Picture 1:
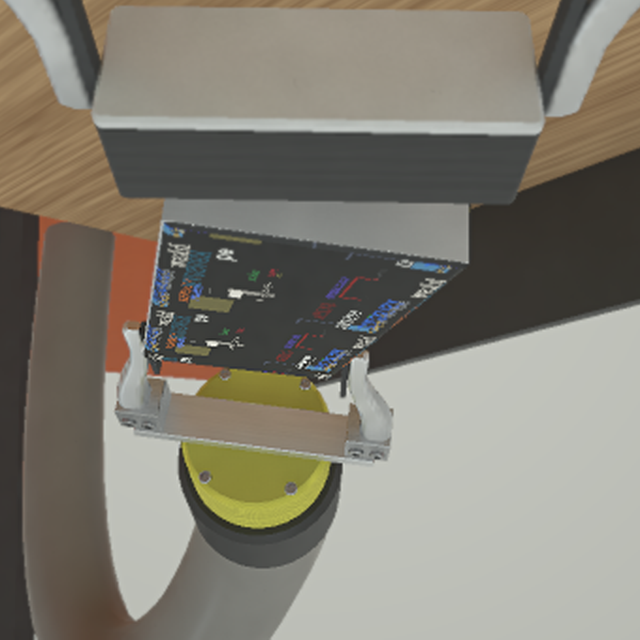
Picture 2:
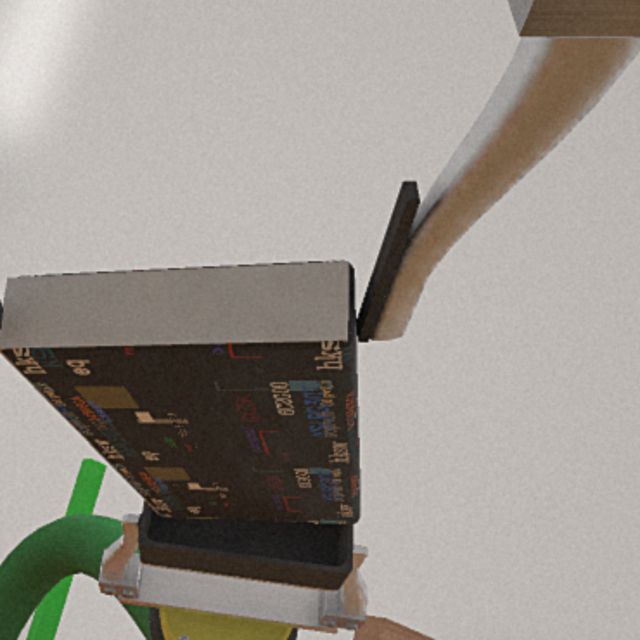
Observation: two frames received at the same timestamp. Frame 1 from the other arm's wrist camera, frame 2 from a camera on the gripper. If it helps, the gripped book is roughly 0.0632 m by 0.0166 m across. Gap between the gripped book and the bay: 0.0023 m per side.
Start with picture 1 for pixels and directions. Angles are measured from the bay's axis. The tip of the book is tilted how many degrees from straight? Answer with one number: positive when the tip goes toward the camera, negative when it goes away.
+8°

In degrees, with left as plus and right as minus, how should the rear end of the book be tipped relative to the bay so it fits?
-12°

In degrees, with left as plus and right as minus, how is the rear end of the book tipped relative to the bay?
+12°

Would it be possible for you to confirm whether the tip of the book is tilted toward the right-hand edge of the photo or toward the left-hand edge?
It is tilted toward the right-hand edge.

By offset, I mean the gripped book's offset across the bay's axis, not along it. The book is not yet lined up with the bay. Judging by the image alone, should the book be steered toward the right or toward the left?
Toward the left

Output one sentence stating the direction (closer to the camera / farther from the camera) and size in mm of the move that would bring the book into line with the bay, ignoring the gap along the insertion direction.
Move it 3.1 mm farther from the camera.
